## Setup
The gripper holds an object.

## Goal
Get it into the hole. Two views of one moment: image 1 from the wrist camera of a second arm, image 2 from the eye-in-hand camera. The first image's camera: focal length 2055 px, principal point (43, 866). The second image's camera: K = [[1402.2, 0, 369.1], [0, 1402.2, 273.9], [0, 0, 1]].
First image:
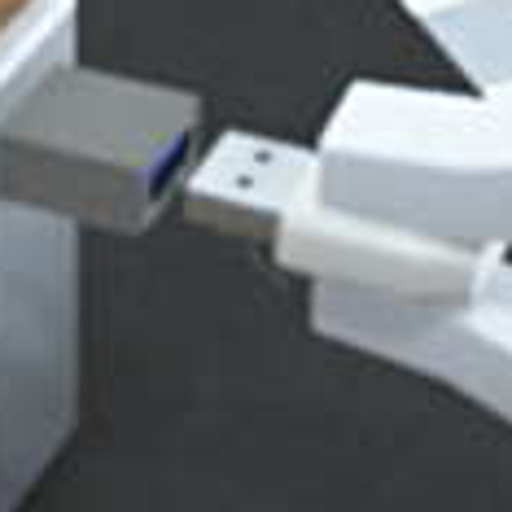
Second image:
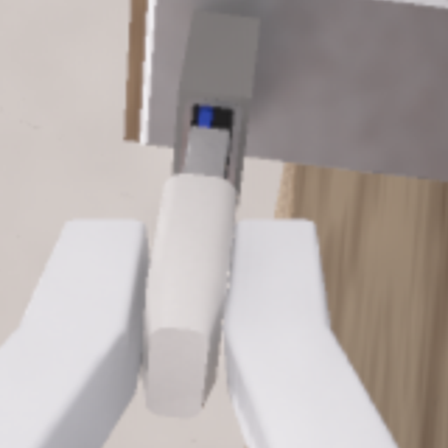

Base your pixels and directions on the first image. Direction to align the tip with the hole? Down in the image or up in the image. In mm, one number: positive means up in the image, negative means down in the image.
0
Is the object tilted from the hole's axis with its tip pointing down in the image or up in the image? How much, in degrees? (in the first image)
0°
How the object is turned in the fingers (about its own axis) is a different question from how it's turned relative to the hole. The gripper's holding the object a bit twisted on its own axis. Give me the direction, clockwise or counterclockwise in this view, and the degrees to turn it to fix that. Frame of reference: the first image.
Counterclockwise, 9°
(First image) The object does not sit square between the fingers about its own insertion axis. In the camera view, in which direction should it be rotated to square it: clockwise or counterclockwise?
Counterclockwise
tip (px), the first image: (205, 175)
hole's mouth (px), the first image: (169, 167)
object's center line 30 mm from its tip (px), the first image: (461, 242)
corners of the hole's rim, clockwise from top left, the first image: (192, 119), (190, 158), (146, 215), (147, 176)
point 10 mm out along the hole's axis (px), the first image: (251, 188)
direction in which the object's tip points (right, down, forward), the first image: [-0.90, -0.34, 0.29]
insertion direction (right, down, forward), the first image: [-0.90, -0.33, 0.28]
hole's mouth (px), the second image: (209, 149)
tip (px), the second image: (206, 169)
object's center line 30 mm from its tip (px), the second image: (180, 348)
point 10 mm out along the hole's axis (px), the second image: (202, 200)
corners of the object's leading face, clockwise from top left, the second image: (190, 124), (230, 129), (221, 211), (183, 207)
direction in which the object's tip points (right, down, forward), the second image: [0.00, -0.65, 0.76]
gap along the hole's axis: 4 mm
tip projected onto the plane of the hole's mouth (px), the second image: (209, 147)
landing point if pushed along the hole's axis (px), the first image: (170, 166)
